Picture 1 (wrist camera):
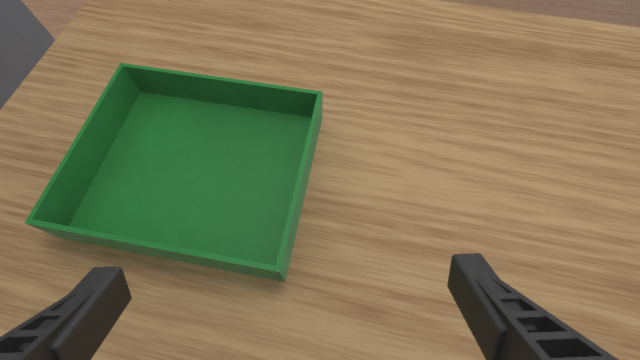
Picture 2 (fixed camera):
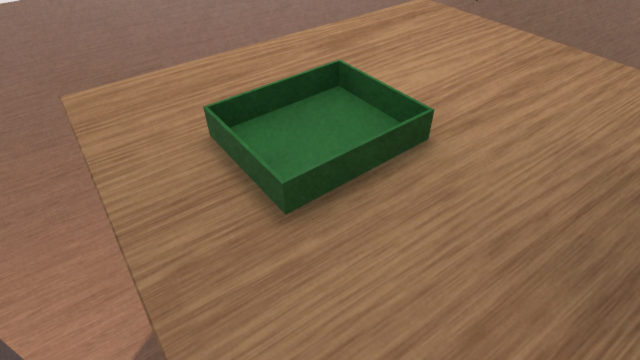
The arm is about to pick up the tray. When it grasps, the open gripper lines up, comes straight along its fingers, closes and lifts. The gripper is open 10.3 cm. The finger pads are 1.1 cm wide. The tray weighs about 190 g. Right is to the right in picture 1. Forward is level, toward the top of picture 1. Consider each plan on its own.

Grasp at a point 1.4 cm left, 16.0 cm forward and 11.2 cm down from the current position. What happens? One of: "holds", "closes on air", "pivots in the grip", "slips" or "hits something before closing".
closes on air

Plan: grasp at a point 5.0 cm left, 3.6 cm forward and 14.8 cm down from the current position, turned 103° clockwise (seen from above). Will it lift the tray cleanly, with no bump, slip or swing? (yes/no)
yes

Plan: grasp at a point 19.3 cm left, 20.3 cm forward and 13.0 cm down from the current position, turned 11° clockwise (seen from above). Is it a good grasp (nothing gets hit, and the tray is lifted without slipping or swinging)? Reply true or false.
false
